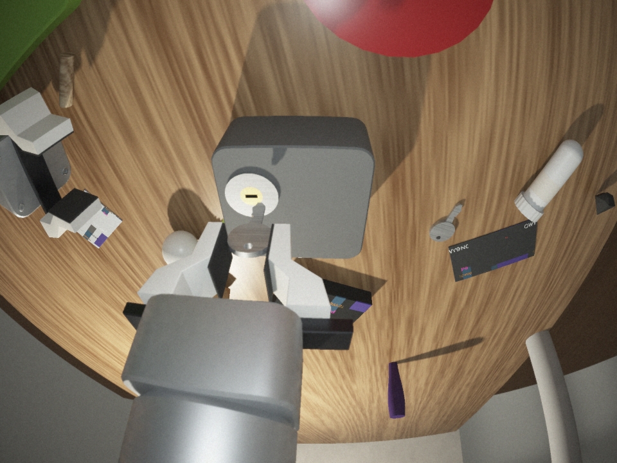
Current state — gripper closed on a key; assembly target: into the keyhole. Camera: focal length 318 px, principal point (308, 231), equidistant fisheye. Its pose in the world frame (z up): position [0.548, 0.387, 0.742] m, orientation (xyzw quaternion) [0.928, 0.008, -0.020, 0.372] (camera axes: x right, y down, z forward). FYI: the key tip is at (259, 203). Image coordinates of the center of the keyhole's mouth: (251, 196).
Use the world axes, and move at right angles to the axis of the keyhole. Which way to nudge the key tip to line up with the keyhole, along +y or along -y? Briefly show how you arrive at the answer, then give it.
Move right ≈ -5.5 mm, along [0.95, -0.31, 0.00]
Move to the far side ≈ 3.5 mm, along [-0.31, -0.95, 0.00]
y: -5.5 × -0.31 + 3.5 × -0.95 = -1.6 mm
So: -y

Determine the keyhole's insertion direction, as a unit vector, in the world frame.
[0.00, 0.00, -1.00]

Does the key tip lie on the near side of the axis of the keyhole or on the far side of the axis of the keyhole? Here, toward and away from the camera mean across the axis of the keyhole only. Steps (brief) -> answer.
Tip at (259, 203), keyhole at (251, 196)
Gap along the axis ≈ 8.6 mm
Pushed straight in, it lands at (262, 194)
Its miss has a component of 5.0 px to the near side
Scale that way ≈ 1.42 px/mm
Offset = 5.0 / 1.42 = 3.5 mm
So: Near side

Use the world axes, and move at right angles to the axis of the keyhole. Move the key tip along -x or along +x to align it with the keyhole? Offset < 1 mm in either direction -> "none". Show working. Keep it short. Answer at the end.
Move right ≈ -5.5 mm, along [0.95, -0.31, 0.00]
Move to the far side ≈ 3.5 mm, along [-0.31, -0.95, 0.00]
x: -5.5 × 0.95 + 3.5 × -0.31 = -6.3 mm
So: -x

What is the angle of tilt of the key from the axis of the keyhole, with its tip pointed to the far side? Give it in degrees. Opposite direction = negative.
+5

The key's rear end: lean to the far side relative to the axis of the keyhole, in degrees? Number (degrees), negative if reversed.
-5

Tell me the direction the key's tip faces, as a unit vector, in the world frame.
[-0.02, -0.09, -1.00]

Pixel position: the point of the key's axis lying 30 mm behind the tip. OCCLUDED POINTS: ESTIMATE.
(250, 240)

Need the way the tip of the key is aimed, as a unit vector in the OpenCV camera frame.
[0.02, -0.62, 0.78]

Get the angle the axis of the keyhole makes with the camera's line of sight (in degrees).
39°

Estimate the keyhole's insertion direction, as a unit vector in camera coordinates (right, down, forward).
[0.04, -0.69, 0.72]

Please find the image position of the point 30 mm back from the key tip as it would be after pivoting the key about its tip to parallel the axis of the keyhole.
(249, 245)
